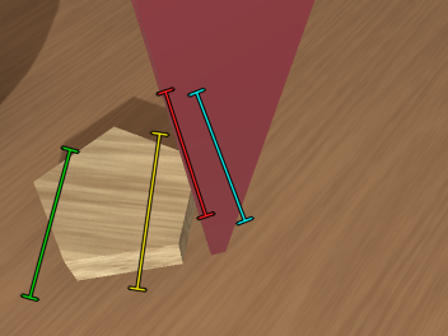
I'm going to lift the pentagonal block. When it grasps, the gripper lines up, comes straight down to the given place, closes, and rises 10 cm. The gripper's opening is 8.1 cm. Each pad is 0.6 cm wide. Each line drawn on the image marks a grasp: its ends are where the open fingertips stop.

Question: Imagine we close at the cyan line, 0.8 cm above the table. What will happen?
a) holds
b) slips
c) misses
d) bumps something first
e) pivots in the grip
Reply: c
